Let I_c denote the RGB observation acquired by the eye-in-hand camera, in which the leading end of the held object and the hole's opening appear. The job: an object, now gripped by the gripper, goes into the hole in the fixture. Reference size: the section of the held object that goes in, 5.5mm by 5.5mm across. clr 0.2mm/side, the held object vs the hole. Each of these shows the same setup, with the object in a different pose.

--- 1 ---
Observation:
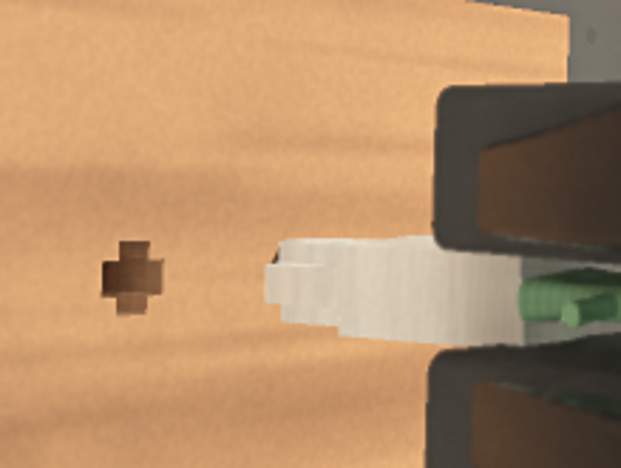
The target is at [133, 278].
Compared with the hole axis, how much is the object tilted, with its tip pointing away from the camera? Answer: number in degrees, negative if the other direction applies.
-3
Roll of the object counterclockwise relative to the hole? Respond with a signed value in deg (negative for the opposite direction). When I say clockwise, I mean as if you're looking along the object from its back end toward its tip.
4
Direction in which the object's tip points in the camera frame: [-0.80, 0.05, 0.60]
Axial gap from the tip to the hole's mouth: 21.7 mm

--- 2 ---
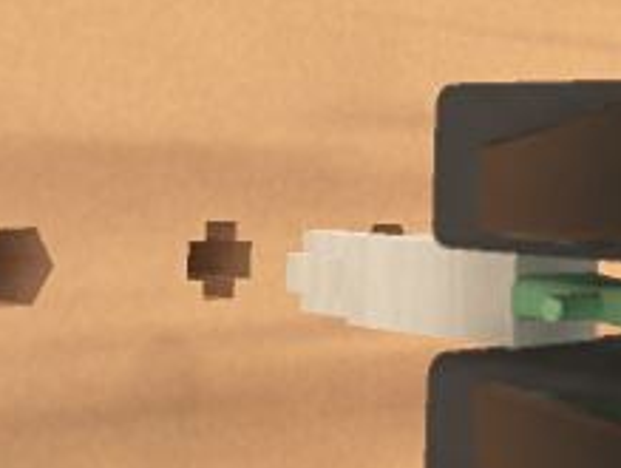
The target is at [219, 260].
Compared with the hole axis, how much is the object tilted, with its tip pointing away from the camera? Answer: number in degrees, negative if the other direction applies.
0
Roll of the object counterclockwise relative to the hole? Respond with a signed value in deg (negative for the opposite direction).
0
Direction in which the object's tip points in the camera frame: [-0.73, 0.04, 0.68]
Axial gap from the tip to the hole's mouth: 11.2 mm

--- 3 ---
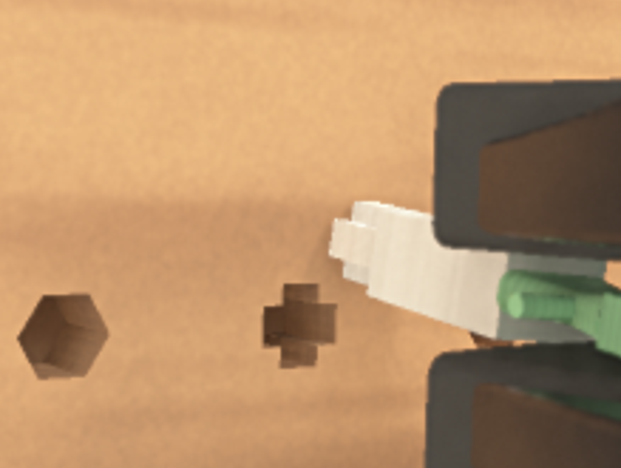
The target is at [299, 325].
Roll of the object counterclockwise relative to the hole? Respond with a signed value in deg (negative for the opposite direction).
-5
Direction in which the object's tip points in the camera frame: [-0.59, -0.04, 0.81]
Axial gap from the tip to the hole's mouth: 0.4 mm
